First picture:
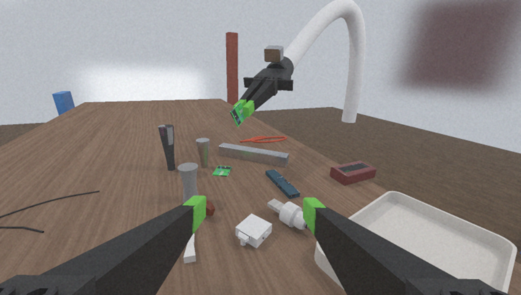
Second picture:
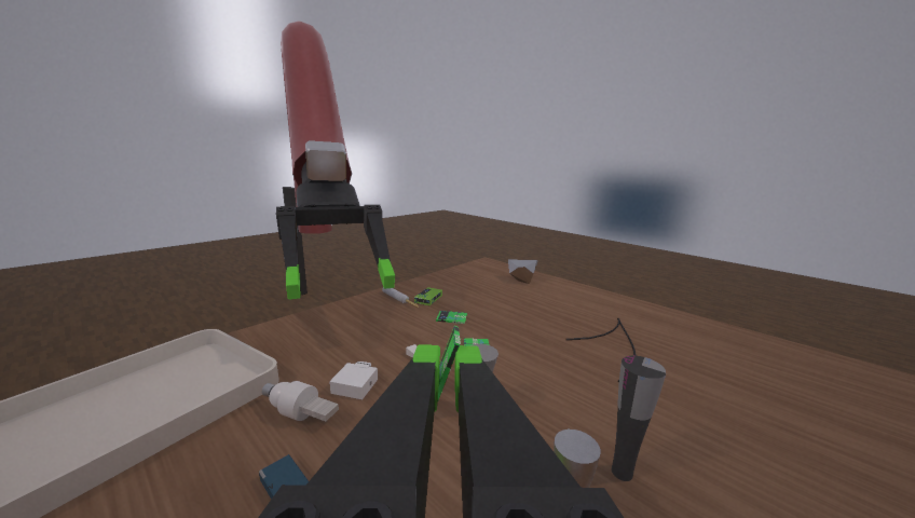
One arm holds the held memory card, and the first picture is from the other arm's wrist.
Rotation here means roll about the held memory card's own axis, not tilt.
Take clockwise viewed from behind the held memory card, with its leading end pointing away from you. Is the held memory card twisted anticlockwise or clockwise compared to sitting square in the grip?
clockwise
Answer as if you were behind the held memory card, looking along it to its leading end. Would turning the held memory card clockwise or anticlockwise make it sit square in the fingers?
anticlockwise
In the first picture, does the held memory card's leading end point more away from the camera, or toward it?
toward
